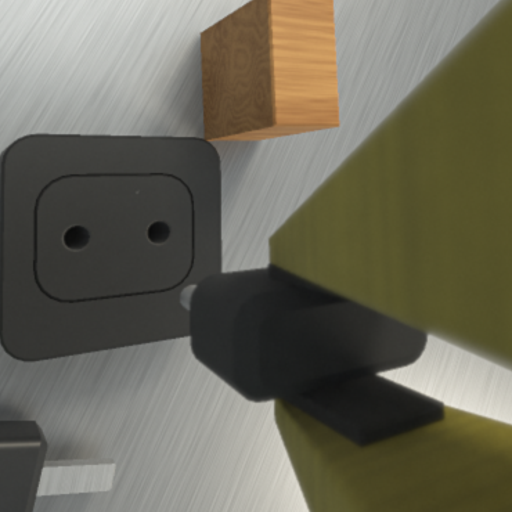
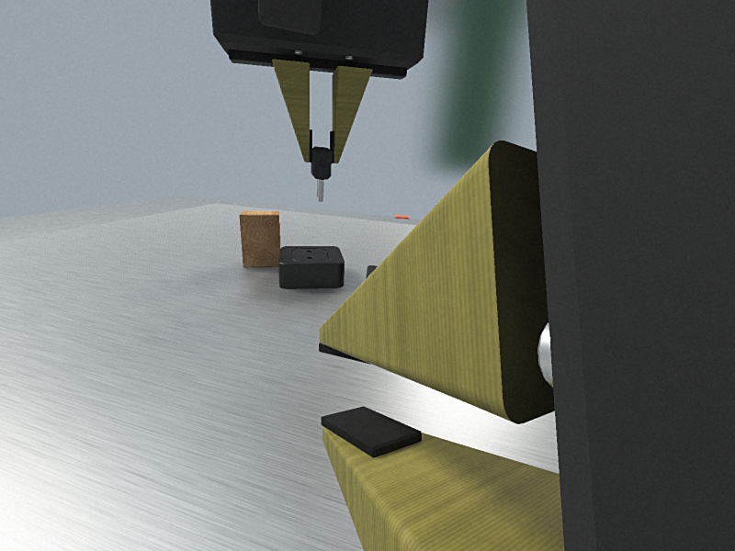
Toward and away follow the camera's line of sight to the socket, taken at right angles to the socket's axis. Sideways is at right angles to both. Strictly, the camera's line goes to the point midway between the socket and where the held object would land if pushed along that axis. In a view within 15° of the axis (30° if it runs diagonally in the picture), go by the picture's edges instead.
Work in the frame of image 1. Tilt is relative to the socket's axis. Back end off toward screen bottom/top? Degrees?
Toward screen bottom, 1.7°
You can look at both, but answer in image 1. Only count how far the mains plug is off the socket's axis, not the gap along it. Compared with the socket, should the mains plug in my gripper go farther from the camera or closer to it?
It should go closer to the camera.
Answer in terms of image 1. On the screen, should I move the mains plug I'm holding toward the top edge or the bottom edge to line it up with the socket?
top
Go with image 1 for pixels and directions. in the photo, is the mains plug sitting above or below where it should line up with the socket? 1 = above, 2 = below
2
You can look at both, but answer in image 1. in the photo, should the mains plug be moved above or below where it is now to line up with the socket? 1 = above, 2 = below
1
